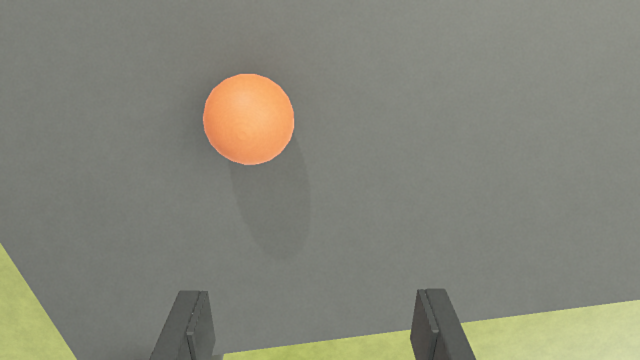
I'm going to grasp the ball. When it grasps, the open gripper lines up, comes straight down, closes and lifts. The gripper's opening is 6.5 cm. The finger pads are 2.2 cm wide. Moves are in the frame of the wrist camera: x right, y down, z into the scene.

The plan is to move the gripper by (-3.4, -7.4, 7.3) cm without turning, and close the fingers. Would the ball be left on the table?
No.
